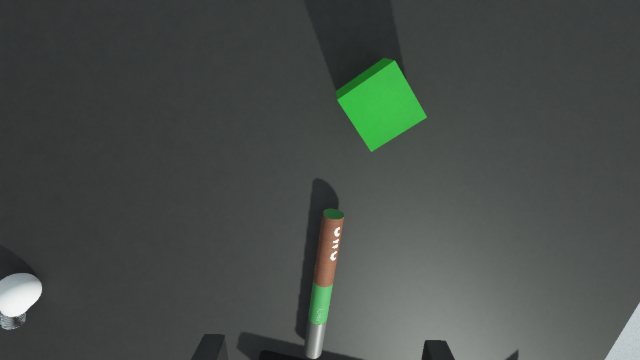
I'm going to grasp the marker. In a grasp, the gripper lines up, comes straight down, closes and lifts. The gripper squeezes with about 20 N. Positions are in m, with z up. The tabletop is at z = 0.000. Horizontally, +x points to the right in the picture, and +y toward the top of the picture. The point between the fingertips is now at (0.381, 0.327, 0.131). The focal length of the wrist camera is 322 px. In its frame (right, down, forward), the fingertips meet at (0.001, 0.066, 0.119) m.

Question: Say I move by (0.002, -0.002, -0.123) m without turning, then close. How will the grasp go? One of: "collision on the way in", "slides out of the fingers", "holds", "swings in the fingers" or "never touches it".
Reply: holds

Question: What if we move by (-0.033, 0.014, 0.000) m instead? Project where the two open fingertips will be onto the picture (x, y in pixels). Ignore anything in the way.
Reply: (132, 327) and (331, 332)

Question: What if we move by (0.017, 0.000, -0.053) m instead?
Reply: (290, 266) and (427, 269)

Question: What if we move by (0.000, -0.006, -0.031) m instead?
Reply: (248, 306) and (401, 310)

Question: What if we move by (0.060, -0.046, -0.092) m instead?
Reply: (361, 285) and (465, 288)

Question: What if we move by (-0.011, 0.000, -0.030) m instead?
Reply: (223, 297) and (379, 301)
